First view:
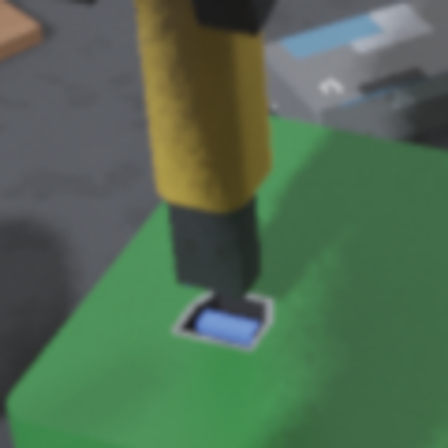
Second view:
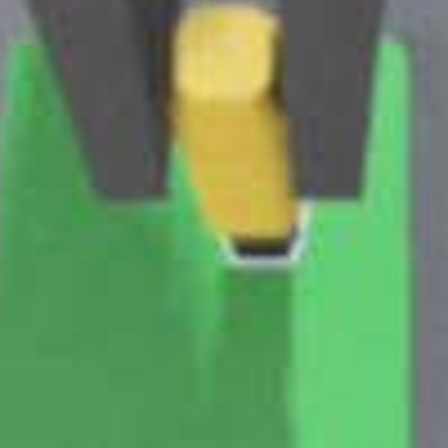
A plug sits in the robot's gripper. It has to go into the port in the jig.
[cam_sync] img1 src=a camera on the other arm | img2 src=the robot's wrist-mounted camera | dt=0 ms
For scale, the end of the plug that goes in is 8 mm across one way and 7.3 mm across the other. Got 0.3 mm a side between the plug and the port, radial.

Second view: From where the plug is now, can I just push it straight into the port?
Yes. It's lined up and straight, so slide it straight in.
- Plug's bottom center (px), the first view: (224, 273)
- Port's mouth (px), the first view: (228, 317)
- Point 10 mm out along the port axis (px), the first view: (220, 242)
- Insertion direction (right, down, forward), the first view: [0.03, 0.70, 0.71]
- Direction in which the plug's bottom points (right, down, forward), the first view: [0.03, 0.70, 0.71]
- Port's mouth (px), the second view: (263, 226)
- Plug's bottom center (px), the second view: (259, 213)
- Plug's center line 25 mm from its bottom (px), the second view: (245, 149)
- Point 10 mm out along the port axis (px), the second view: (258, 204)
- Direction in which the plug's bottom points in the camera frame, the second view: [0.00, 0.34, 0.94]
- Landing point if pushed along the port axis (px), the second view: (262, 226)
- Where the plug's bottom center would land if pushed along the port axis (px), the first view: (228, 317)
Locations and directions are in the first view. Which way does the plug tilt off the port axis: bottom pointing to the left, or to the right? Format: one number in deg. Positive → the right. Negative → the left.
-0.1
